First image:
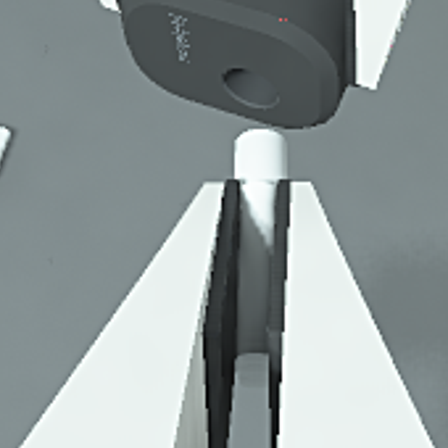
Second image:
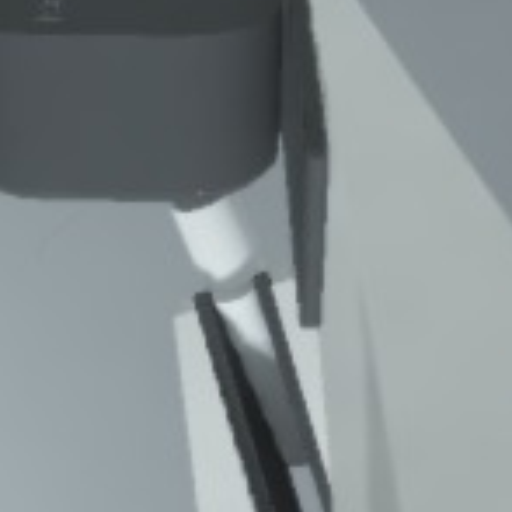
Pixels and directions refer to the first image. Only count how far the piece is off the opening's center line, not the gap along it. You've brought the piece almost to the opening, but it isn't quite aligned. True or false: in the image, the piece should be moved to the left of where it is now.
True
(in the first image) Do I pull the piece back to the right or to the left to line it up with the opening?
left
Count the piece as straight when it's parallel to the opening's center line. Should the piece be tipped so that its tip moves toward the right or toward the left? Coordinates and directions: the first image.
Its tip should move toward the right.
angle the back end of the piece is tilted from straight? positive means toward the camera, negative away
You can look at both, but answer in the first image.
+6°
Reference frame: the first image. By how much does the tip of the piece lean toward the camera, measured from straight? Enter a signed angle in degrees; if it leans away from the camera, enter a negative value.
-6°
